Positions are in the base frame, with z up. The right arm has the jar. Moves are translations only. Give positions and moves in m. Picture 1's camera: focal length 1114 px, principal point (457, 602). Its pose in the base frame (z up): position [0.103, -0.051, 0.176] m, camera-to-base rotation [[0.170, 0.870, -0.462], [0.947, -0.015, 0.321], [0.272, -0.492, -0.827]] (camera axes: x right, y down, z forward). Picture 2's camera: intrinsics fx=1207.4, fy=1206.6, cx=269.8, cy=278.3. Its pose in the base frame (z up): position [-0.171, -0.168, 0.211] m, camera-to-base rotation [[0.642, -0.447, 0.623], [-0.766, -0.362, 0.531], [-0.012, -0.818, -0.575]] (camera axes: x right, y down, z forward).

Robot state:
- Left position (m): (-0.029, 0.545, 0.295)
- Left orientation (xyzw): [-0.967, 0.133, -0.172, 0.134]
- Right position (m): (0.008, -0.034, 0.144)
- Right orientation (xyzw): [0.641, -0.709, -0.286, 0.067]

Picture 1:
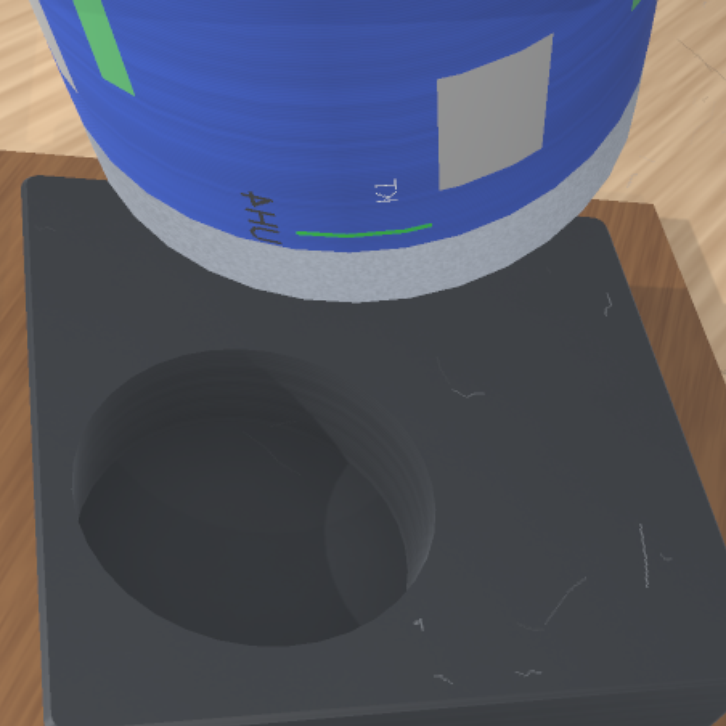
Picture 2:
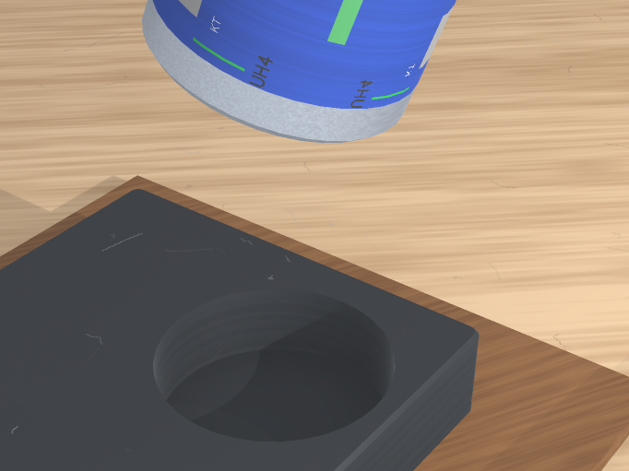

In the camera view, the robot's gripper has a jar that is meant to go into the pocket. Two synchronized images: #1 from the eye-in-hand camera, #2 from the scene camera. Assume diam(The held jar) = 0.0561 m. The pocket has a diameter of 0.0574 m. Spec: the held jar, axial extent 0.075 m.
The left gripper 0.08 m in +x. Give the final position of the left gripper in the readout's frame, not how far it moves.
(0.051, 0.545, 0.295)
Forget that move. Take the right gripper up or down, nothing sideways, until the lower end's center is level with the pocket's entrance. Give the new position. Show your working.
Now at (0.008, -0.034, 0.144)
Move by (0.000, 0.000, -0.075)
x: 0.008 + 0.000 = 0.008
y: -0.034 + 0.000 = -0.034
z: 0.144 - 0.075 = 0.069
Answer: (0.008, -0.034, 0.069)
